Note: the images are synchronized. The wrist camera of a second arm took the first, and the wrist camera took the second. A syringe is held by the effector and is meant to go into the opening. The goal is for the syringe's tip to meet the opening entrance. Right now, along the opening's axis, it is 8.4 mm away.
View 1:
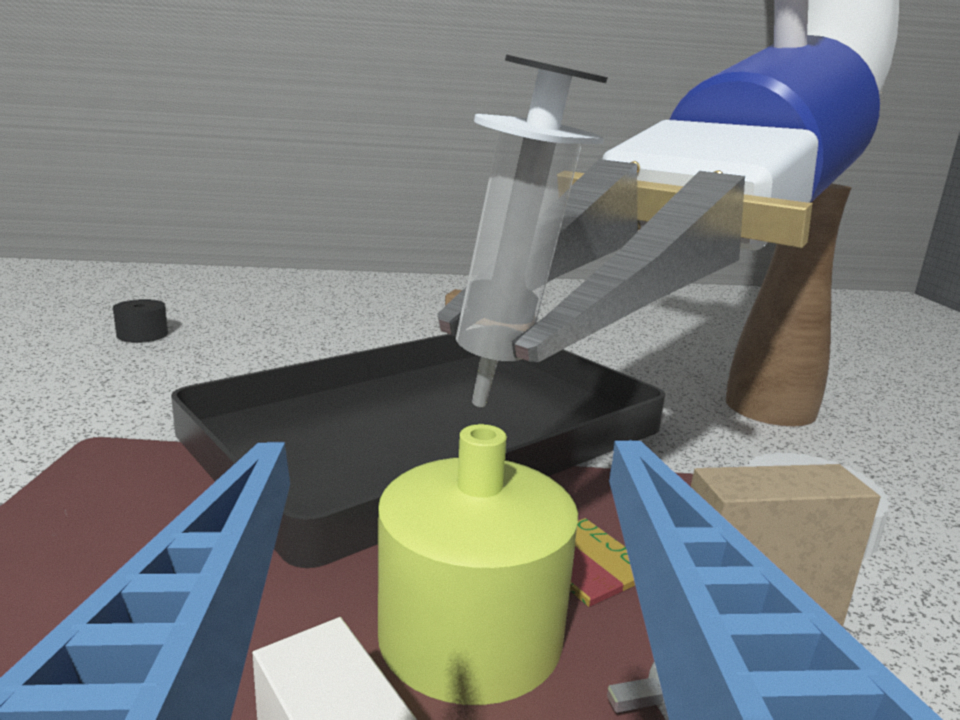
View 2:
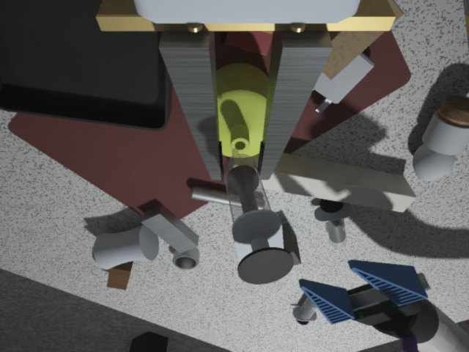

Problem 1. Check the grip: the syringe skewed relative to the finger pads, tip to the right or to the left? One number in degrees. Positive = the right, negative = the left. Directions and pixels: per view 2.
-9

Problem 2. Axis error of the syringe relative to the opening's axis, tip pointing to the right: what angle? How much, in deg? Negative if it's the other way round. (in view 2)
-9

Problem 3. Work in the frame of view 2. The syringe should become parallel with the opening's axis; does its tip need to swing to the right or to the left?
right

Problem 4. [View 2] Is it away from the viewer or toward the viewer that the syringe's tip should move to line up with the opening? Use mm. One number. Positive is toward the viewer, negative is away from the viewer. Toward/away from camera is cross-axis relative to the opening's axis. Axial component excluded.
-2

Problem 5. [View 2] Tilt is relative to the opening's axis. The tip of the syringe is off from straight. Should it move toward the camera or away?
toward

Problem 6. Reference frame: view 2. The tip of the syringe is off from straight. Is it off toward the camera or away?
away
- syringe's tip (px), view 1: (478, 403)
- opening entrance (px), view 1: (483, 434)
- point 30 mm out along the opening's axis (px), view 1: (489, 341)
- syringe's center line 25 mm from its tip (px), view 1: (496, 329)
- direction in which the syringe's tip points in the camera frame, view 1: [-0.20, 0.90, 0.39]
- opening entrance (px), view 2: (240, 145)
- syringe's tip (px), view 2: (234, 150)
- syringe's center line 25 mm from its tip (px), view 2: (240, 172)
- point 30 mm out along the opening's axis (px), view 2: (240, 172)
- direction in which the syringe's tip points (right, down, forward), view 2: [-0.15, -0.62, 0.77]
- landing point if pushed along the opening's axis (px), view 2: (234, 143)
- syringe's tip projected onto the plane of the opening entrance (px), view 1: (477, 428)

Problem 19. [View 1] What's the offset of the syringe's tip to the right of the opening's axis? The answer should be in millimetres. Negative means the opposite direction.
-2

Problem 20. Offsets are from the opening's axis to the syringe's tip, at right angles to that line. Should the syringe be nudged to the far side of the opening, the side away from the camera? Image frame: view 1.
No
